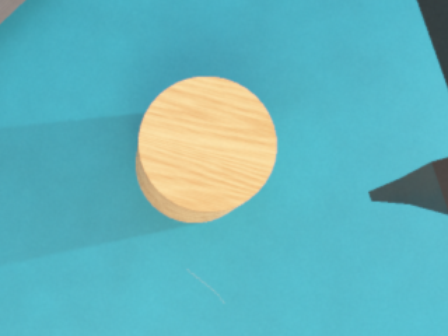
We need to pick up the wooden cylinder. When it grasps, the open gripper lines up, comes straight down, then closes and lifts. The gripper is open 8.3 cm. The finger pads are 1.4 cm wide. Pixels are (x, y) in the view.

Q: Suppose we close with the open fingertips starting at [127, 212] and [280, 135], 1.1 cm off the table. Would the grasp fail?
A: No.
